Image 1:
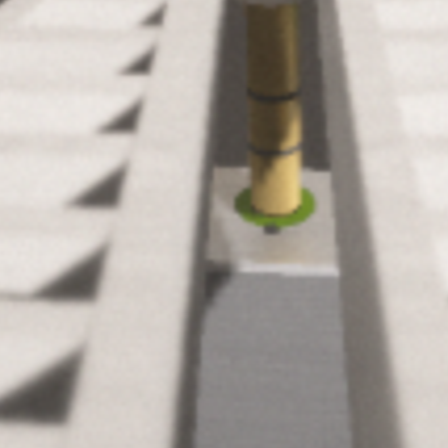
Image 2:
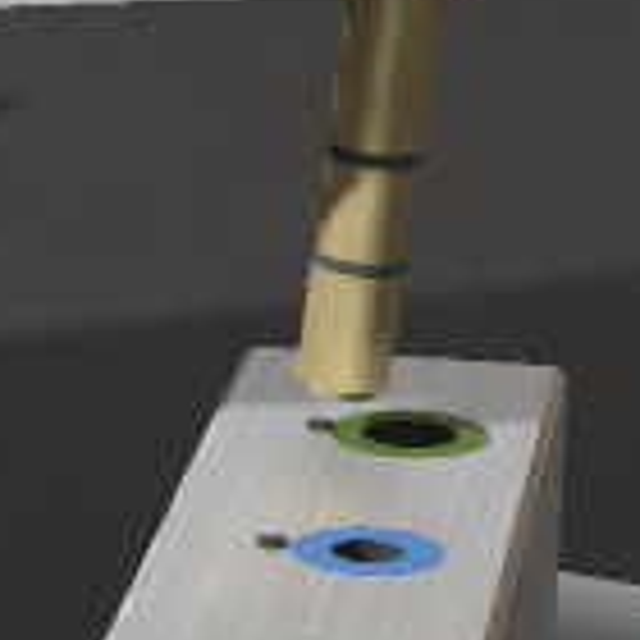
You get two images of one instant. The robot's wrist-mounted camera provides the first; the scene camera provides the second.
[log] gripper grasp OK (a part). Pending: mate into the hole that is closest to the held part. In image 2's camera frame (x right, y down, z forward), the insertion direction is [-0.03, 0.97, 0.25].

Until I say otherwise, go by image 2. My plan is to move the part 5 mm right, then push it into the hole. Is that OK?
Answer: Not yet. Swing the part's rear end 6° left, pivoting on its tip. Then make that move, and guide it straight in.
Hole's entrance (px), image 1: (275, 204)
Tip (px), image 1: (275, 207)
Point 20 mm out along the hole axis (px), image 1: (275, 74)
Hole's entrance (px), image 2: (409, 434)
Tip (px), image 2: (340, 392)
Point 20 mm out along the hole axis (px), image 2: (420, 148)
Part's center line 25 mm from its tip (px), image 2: (389, 35)
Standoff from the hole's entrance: 3 mm
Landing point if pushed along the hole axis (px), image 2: (339, 431)
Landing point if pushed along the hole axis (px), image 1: (275, 224)
